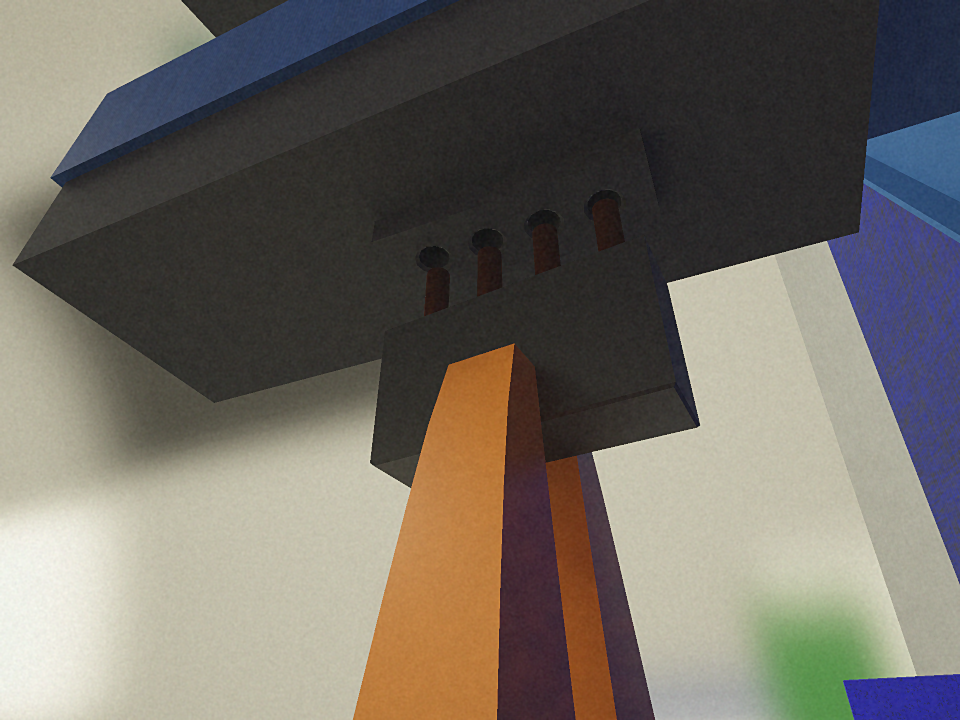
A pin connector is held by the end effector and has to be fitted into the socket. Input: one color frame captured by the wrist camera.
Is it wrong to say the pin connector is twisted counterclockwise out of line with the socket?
No
